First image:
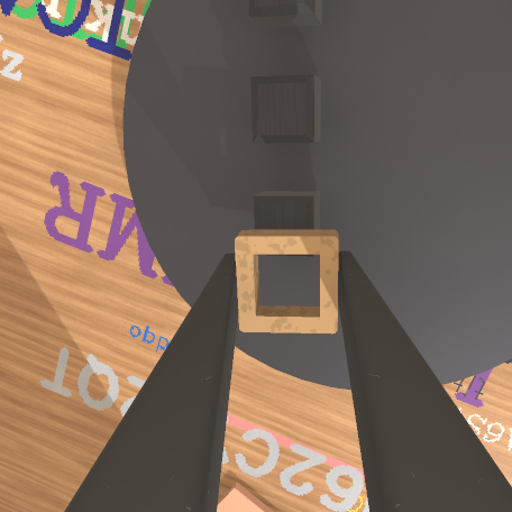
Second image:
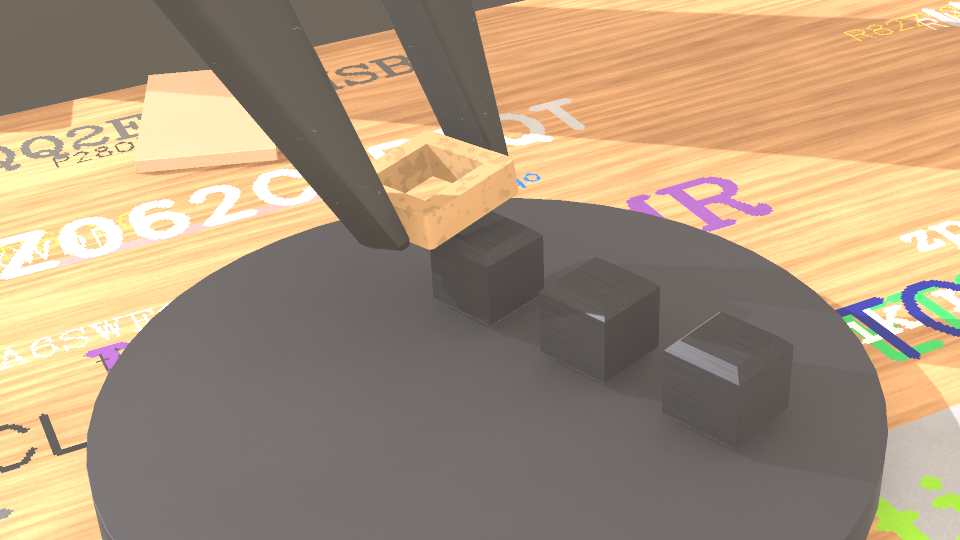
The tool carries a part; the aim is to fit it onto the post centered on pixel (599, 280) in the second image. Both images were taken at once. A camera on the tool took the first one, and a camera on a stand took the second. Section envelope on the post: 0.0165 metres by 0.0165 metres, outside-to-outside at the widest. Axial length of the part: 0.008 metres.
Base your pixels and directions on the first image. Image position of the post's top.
[281, 109]

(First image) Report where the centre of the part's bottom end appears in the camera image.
[289, 276]

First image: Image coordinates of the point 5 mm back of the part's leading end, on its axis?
[287, 282]

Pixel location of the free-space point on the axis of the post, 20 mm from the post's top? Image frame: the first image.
[263, 104]

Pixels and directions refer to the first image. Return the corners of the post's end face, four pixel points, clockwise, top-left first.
[256, 84], [305, 82], [305, 134], [258, 135]

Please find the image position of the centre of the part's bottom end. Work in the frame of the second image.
[432, 204]

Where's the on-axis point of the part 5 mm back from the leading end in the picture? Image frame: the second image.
[428, 183]

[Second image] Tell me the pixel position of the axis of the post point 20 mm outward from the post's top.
[599, 188]

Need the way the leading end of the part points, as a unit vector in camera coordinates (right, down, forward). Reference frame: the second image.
[0.15, 0.83, 0.54]

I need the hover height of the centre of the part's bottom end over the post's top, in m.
0.0020

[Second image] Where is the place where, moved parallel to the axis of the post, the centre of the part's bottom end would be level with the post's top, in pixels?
[432, 212]

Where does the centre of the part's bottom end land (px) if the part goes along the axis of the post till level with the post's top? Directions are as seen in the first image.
[290, 275]

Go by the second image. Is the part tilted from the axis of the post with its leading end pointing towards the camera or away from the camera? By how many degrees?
1 degree away

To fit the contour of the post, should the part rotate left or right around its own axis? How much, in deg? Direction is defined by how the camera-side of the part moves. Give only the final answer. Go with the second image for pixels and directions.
0 degrees

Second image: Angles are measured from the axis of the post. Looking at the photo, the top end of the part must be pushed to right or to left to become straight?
right

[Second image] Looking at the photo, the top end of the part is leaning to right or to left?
left

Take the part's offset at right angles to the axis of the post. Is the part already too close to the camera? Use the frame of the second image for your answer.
No

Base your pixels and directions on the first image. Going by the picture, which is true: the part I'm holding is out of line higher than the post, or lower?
lower

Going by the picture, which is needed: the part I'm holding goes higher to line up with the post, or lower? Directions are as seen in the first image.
higher
